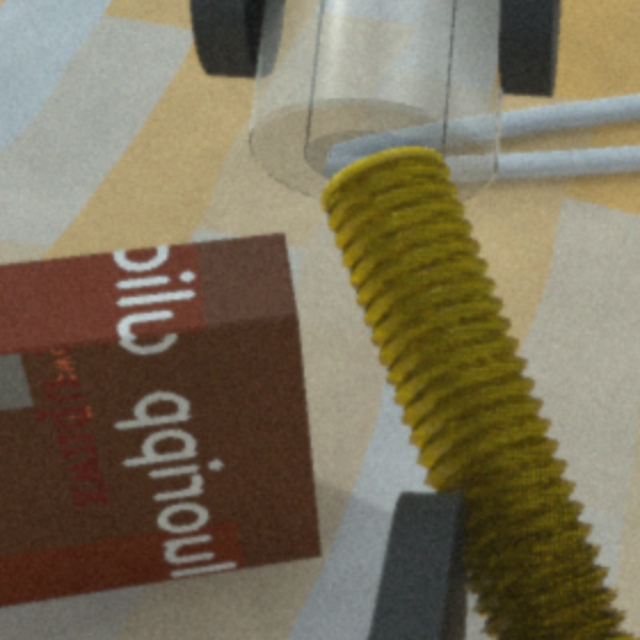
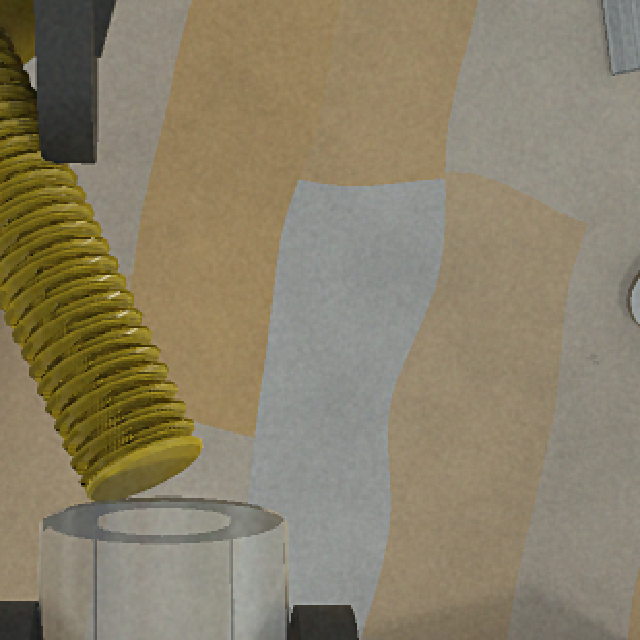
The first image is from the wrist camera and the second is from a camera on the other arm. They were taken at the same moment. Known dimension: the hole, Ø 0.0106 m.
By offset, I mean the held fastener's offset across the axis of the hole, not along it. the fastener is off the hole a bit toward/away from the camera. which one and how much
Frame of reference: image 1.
toward, 4 mm

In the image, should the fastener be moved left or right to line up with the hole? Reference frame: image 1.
Left

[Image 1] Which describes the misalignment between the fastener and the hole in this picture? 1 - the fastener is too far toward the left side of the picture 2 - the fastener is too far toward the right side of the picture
2

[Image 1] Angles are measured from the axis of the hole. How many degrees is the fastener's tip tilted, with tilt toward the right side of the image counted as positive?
-24°

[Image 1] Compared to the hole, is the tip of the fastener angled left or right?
Left.

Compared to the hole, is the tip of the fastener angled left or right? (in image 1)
Left.
